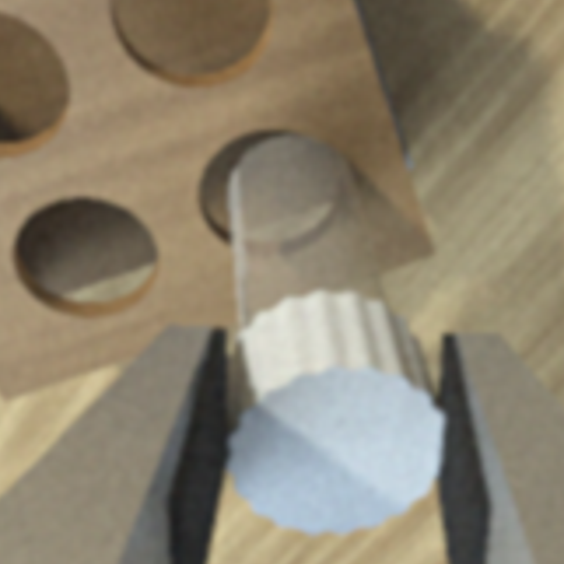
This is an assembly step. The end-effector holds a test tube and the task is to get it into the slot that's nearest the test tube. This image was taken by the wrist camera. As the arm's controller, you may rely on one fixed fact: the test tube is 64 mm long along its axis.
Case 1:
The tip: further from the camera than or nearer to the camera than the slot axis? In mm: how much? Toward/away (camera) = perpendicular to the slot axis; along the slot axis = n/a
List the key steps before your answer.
Tip at [292, 190], slot at [271, 195]
Gap along the axis ≈ 0.3 mm
Pushed straight in, it lands at [292, 189]
Its miss has a component of 2.5 px nearer to the camera
Scale that way ≈ 5.54 px/mm
Offset = 2.5 / 5.54 = 0.5 mm
Answer: nearer, 0.5 mm
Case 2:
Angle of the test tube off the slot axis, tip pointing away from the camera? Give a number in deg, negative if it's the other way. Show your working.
Tip at [292, 190]
50 mm back along its center line: [325, 379]
If it were straight, that would be at [327, 384]
The difference has a component of 5.3 px nearer to the camera
At about 6.29 px/mm, that's 5.3 / 6.29 = 0.8 mm
Its rear end leans asin(0.8 / 50) = 1° that way, so its tip points further from the camera
Answer: 1
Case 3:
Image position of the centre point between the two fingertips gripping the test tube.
[333, 395]
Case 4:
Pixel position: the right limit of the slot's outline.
[342, 184]
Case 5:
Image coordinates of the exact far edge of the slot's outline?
[281, 255]
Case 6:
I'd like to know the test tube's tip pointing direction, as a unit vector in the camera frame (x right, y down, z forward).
[-0.14, -0.58, 0.80]
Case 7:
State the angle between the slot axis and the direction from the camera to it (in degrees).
29°
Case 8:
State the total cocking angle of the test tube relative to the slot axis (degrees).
1°
